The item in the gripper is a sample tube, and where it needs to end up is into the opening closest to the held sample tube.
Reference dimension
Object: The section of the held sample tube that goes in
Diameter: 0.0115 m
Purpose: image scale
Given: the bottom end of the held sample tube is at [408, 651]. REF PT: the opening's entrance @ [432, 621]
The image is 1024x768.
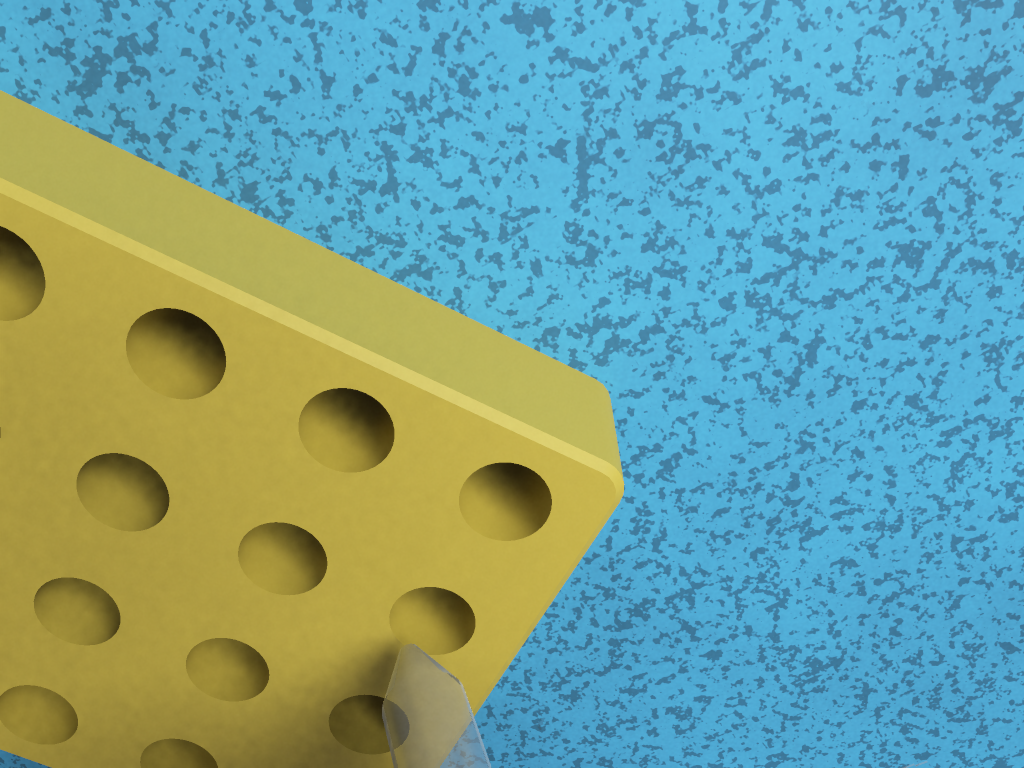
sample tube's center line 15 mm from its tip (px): [431, 730]
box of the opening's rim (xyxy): [389, 587, 475, 654]
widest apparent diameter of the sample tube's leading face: 20 px
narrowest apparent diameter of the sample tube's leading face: 15 px
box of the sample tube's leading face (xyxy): [399, 643, 418, 659]
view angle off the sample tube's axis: 44°
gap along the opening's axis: 4.5 mm
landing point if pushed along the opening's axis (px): [412, 630]

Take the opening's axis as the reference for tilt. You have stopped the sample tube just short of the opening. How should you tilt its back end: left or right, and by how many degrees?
Left, 18°

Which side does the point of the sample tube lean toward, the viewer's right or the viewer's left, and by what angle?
The viewer's left, 18°

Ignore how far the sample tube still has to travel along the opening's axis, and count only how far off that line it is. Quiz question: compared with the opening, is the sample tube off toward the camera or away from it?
Away from it

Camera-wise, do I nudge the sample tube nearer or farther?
nearer
